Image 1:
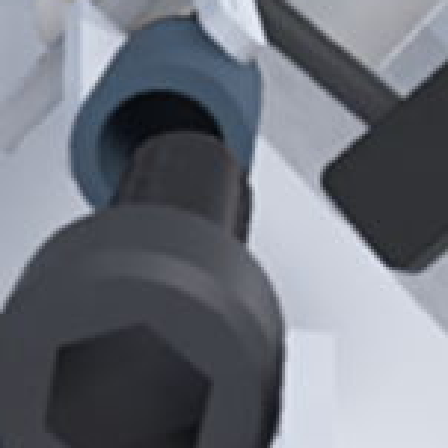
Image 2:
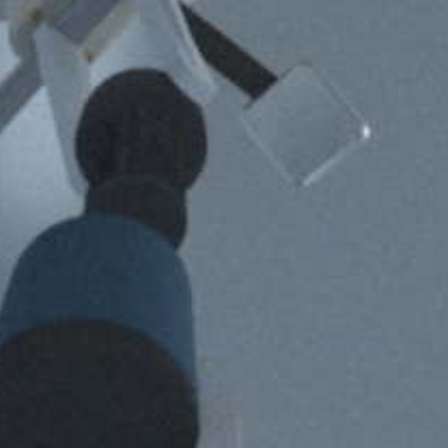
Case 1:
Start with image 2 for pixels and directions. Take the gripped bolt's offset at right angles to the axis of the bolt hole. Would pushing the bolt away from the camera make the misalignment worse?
No
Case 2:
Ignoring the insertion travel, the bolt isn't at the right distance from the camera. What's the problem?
It's too close to the camera.
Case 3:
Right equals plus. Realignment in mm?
-5 mm
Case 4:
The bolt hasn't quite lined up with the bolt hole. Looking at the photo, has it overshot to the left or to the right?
It has overshot to the right.
